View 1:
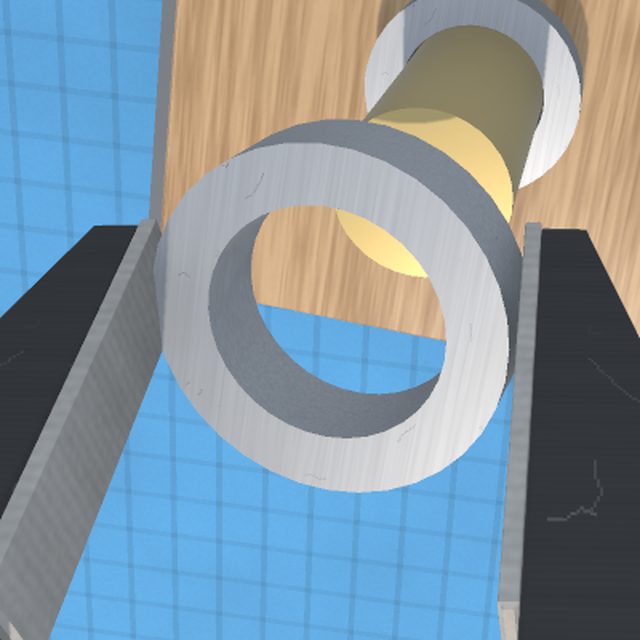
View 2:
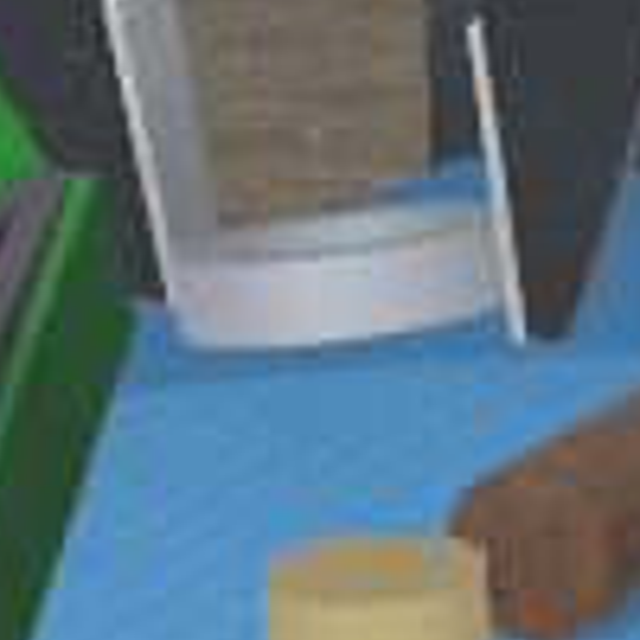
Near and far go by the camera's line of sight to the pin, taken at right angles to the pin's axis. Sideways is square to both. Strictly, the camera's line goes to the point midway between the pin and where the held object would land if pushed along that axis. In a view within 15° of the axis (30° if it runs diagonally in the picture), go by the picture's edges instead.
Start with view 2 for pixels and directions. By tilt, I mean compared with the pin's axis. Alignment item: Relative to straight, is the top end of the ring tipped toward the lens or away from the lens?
The top end is tipped 6.0° away from the lens.

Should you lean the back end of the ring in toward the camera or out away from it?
toward

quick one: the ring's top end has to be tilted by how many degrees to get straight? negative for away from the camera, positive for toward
+6.0°

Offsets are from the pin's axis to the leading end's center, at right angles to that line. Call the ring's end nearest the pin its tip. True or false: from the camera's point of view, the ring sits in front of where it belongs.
False

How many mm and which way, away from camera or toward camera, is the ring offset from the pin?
1.2 mm away from the camera.

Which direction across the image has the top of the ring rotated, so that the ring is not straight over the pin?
Left

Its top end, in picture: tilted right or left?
left
